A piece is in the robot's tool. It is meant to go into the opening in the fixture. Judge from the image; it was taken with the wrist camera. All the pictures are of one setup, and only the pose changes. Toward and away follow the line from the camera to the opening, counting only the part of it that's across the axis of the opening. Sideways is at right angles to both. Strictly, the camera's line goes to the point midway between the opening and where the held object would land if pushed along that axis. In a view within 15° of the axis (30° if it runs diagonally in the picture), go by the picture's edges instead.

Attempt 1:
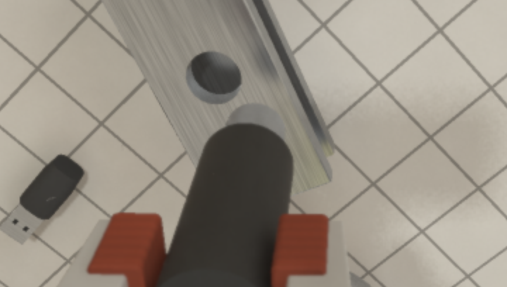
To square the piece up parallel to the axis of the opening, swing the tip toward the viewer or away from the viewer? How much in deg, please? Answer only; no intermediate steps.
1° away
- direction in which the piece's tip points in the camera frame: [-0.02, -0.52, 0.85]
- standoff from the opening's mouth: 24.8 mm

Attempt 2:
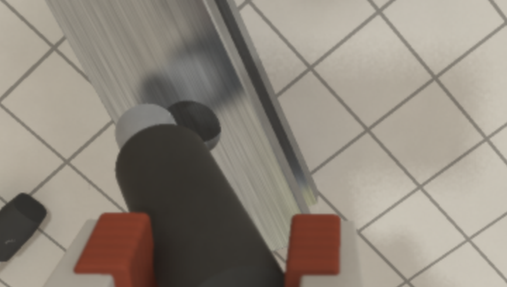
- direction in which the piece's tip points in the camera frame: [-0.41, -0.51, 0.76]
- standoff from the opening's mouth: 8.2 mm

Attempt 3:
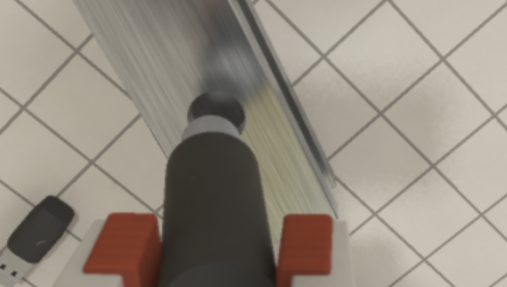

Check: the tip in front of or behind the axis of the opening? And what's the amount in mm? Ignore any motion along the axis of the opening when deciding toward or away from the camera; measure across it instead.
0.1 mm in front

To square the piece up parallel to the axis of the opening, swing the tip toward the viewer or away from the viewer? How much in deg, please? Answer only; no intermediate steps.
4° toward
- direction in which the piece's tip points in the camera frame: [-0.18, -0.47, 0.86]
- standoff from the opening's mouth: 13.5 mm

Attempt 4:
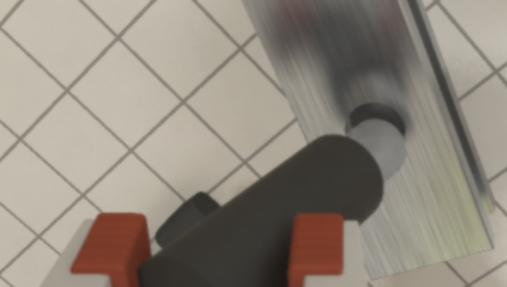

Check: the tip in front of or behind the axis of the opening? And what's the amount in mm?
0.7 mm behind
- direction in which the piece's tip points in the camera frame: [0.45, -0.45, 0.77]
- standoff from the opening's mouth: 4.9 mm

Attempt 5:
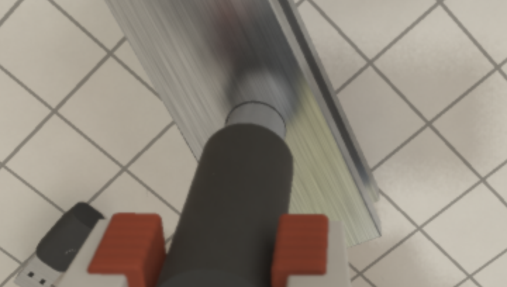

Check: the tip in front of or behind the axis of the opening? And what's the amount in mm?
0.2 mm in front

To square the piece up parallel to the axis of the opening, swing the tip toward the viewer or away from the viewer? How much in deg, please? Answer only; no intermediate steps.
0°
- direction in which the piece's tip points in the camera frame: [-0.02, -0.52, 0.85]
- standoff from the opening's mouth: 0.2 mm

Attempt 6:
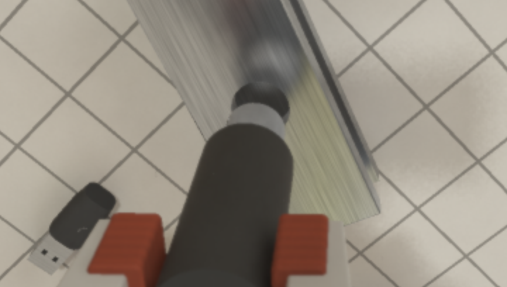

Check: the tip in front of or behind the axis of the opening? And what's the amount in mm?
0.0 mm

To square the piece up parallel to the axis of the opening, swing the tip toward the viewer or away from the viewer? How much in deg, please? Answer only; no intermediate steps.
0°
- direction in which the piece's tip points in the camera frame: [-0.02, -0.52, 0.85]
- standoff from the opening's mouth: 11.0 mm

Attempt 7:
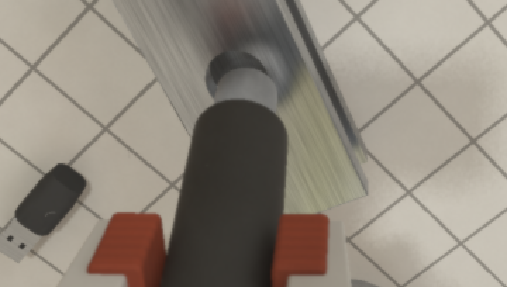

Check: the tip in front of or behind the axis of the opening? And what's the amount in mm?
1.4 mm behind

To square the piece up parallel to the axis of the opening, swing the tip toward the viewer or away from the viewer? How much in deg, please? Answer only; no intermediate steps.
9° away
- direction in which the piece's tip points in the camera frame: [-0.04, -0.66, 0.75]
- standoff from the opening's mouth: 1.2 mm

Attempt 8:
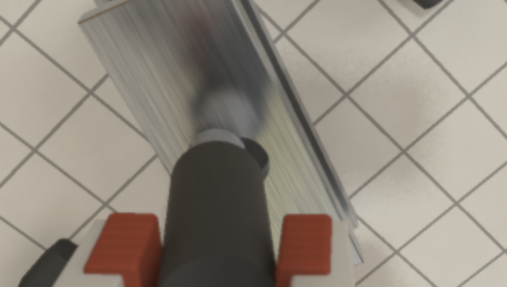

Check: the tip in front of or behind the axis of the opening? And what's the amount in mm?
2.0 mm in front

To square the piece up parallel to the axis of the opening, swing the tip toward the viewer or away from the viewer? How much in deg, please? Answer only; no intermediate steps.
7° toward
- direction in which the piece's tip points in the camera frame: [-0.17, -0.42, 0.89]
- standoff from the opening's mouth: 1.4 mm
